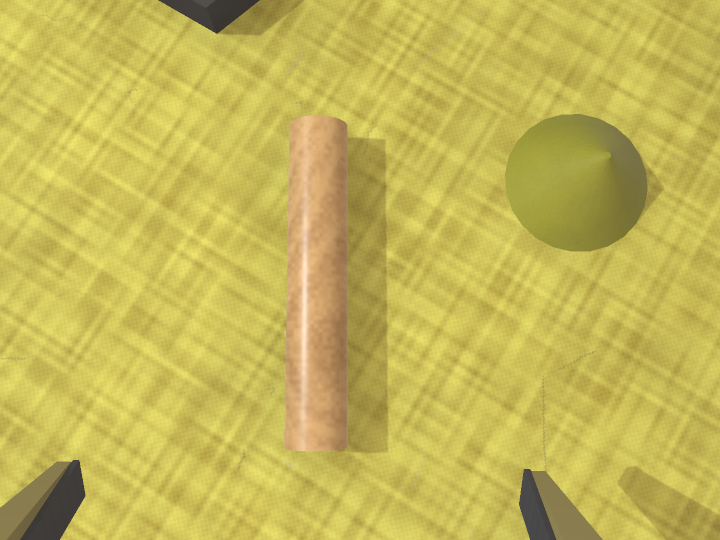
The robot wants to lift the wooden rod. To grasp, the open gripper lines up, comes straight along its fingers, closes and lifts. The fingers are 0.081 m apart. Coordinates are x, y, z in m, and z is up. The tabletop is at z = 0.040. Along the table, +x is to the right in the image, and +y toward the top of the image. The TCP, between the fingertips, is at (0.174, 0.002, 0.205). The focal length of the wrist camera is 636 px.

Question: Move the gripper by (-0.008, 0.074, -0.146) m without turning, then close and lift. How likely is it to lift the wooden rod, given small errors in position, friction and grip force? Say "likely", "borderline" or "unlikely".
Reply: borderline

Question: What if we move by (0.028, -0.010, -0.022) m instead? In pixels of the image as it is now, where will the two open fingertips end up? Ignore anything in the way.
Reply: (250, 506) and (624, 513)

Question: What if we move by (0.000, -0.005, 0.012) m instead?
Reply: (49, 520) and (540, 529)

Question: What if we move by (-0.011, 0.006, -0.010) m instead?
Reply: (55, 435) and (454, 443)

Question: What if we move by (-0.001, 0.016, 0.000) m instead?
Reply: (82, 392) and (512, 400)
